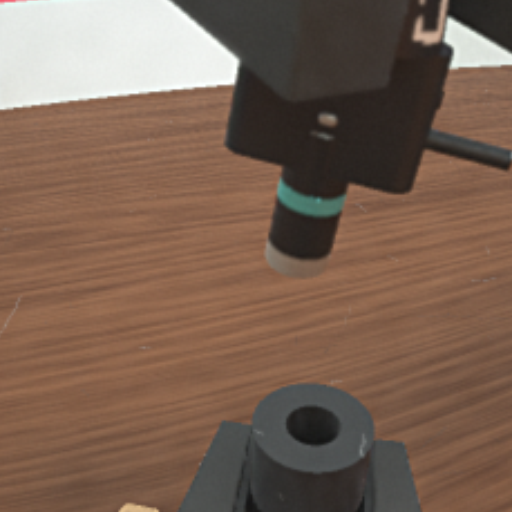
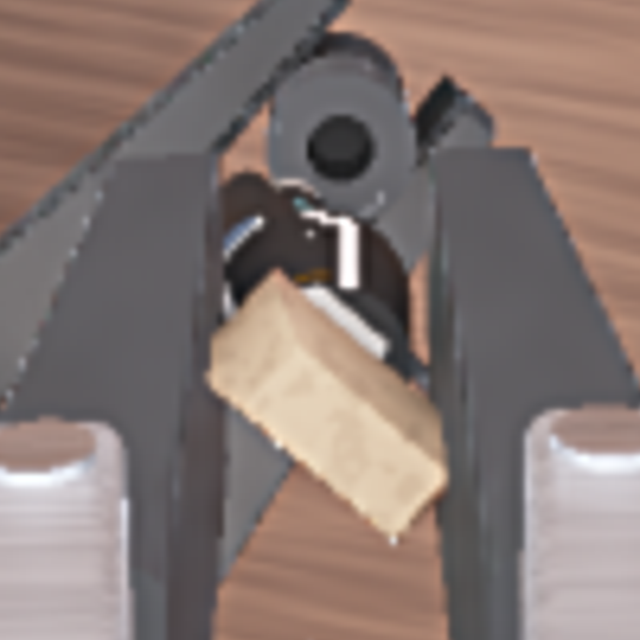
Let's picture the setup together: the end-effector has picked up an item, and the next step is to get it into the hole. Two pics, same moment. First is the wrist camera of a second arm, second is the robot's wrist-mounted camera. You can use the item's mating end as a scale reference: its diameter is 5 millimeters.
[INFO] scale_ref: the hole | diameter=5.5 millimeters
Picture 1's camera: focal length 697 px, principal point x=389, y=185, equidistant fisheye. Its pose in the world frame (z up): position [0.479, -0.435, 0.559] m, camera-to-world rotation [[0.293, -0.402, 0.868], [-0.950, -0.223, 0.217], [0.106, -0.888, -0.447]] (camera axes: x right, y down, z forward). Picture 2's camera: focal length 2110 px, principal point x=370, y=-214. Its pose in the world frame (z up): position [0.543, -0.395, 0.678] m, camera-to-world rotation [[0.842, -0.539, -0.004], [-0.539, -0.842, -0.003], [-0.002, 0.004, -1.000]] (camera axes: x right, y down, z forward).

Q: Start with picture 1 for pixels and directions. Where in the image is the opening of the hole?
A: x=313, y=425

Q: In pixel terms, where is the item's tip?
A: x=296, y=260

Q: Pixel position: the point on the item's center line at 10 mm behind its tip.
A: x=322, y=145

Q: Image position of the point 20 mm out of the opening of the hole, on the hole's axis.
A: x=331, y=258

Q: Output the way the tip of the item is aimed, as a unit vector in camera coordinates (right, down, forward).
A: [-0.25, 0.86, 0.43]

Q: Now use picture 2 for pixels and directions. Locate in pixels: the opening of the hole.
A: x=340, y=149

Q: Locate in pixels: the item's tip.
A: x=288, y=213

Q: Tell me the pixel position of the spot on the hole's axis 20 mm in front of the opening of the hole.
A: x=343, y=204

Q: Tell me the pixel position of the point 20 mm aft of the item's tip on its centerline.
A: x=313, y=311

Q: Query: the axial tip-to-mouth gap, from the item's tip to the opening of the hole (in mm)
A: 21.2

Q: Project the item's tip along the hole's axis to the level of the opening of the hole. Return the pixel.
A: x=292, y=153

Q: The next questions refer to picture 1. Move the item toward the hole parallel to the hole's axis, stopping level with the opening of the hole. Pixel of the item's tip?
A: x=282, y=442

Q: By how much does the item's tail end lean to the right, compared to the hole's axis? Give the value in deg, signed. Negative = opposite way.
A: 7

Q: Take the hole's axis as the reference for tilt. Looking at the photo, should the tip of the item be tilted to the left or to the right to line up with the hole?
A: To the right.

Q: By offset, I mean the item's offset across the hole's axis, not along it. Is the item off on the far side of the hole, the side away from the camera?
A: No

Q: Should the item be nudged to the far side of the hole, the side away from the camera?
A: Yes

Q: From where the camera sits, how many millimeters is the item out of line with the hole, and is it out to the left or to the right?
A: 2.8 mm, to the left

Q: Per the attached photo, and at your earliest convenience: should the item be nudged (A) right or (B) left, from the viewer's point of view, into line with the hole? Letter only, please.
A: A
